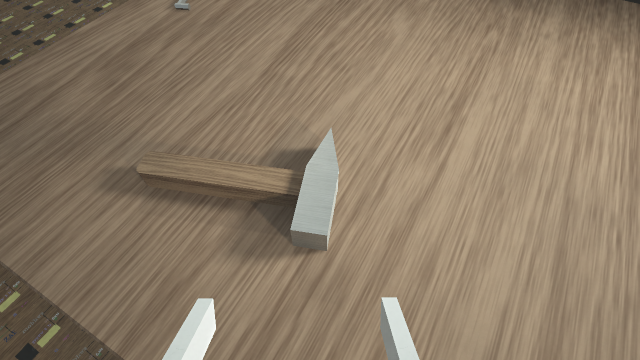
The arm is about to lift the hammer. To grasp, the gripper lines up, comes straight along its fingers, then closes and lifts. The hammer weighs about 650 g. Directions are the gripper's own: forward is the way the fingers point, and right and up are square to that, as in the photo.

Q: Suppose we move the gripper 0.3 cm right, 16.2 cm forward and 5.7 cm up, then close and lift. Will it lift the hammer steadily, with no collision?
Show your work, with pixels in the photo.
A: Open fingertips: [272, 128] and [353, 127]
Their height above the table: 6.5 cm
Way in: clear.
Between the pads: nothing. They close 3.9 cm to the side of it.
Answer: No.

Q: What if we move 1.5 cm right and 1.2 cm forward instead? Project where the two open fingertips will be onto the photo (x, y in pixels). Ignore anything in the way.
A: [257, 293] and [409, 292]

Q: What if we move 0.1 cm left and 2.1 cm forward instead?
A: [226, 282] and [370, 281]
